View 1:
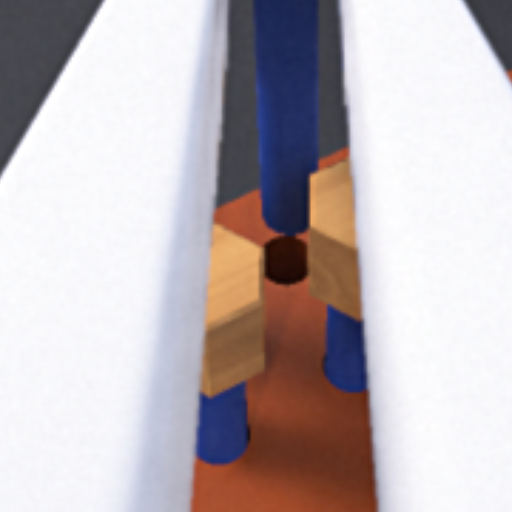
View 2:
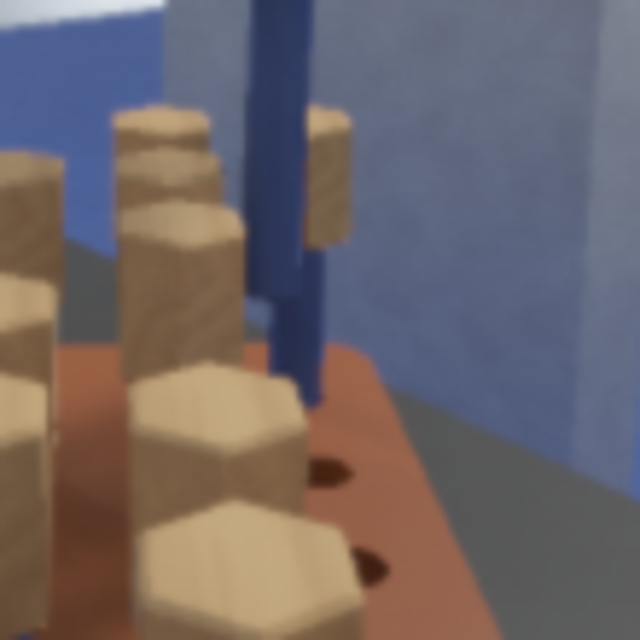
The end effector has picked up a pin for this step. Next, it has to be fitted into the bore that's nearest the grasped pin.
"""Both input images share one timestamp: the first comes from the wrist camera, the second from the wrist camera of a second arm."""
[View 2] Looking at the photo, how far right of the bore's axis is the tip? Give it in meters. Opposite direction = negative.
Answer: -0.006
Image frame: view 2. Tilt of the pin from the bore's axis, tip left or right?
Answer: left
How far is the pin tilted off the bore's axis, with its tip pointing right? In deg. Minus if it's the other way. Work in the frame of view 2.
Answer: -2
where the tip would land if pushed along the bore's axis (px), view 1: (289, 303)
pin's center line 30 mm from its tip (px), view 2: (281, 31)
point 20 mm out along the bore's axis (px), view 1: (286, 173)
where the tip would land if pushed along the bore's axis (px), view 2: (265, 460)
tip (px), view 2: (268, 290)
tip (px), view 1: (290, 213)
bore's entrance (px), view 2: (319, 471)
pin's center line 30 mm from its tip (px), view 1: (287, 52)
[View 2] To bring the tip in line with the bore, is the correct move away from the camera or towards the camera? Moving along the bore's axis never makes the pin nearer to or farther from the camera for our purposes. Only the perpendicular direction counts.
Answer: towards
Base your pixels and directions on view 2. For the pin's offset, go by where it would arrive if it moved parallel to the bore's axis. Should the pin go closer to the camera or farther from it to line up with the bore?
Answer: Closer
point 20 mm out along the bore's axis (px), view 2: (324, 308)
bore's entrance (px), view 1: (286, 260)
